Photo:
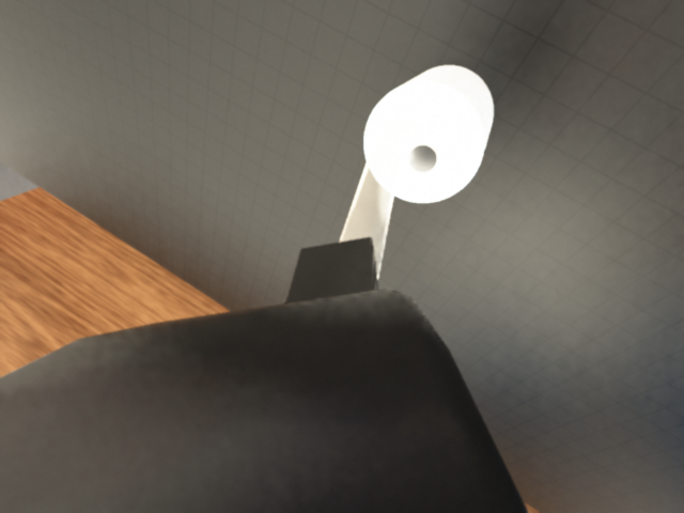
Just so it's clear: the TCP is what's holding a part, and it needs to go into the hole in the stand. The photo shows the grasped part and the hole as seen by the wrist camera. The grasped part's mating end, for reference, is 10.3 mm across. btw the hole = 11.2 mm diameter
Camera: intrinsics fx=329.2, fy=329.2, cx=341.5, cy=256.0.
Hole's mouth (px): (422, 159)
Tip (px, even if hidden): (390, 136)
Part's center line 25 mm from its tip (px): (382, 166)
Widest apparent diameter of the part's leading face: 25 px
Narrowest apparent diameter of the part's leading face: 24 px
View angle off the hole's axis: 22 degrees
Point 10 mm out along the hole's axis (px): (416, 168)
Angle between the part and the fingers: 15 degrees
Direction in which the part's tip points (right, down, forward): [0.21, -0.65, 0.73]
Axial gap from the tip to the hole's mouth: 0.005 m
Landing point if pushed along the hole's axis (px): (394, 132)

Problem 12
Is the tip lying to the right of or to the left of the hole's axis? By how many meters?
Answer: 0.012 m left

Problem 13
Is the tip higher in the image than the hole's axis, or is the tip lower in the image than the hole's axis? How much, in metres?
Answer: 0.009 m higher

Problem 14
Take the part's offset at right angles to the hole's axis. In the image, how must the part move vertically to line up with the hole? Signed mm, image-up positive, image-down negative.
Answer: -9 mm

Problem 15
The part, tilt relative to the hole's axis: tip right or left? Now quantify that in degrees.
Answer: 12 degrees left

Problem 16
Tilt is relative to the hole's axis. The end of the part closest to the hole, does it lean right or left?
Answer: It leans left.

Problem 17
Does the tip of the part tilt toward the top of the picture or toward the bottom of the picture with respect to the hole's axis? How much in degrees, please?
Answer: 6 degrees up

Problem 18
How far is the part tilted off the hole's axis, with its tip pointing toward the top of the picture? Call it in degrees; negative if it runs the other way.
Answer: 6
